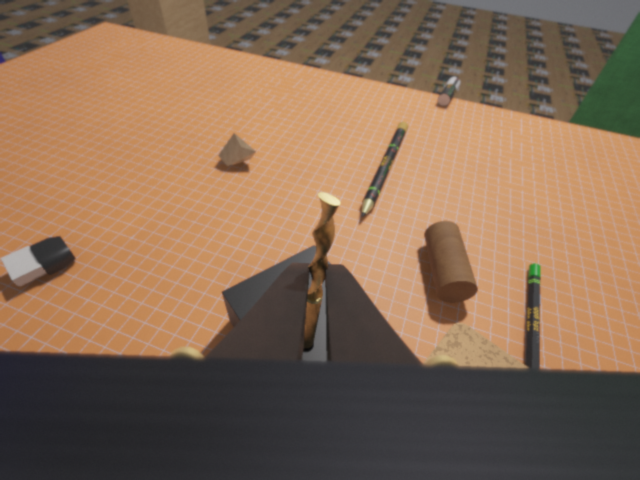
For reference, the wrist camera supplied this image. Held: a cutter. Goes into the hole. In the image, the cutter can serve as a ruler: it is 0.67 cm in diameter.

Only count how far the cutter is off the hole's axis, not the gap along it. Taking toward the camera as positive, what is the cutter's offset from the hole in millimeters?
3.7 mm
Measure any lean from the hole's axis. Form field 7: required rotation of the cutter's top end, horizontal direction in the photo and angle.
Left, 2°
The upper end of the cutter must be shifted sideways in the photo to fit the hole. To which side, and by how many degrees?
Left, 2°
